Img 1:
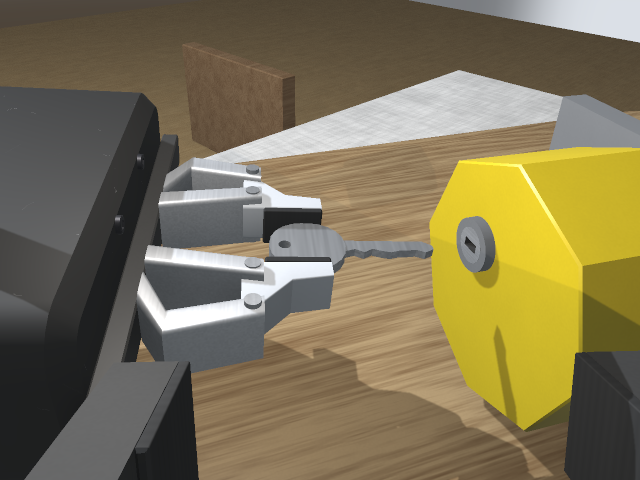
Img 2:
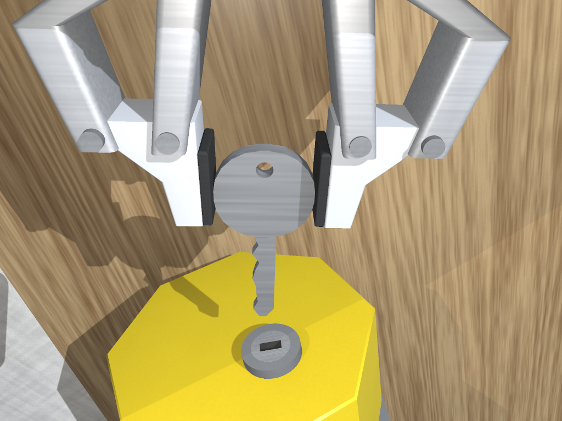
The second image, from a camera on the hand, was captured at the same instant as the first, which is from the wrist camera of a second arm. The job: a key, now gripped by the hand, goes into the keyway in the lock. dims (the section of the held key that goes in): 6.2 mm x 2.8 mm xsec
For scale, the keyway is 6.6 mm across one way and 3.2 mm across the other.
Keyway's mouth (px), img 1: (470, 245)
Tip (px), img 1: (432, 250)
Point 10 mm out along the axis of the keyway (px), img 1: (442, 249)
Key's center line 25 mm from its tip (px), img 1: (356, 249)
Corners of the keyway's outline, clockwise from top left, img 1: (466, 235), (476, 246), (474, 254), (464, 243)
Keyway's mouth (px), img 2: (270, 345)
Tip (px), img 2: (262, 312)
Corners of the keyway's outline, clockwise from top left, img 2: (259, 343), (280, 340), (281, 347), (260, 351)
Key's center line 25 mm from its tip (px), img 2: (263, 244)
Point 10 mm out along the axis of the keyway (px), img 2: (264, 322)
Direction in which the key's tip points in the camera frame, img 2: [-0.03, 0.83, 0.56]
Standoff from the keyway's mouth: 14 mm
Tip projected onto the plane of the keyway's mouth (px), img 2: (270, 345)
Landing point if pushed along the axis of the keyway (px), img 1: (470, 244)

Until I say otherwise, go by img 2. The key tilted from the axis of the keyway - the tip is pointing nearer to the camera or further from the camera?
Further

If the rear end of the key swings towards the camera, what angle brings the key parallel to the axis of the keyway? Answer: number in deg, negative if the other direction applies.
-5

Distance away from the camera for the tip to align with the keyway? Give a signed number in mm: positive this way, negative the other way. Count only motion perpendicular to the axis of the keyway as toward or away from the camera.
0

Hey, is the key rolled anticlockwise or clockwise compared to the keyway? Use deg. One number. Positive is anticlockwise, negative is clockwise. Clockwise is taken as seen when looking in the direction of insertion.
-3

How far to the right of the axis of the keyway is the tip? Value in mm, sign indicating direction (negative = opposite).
0
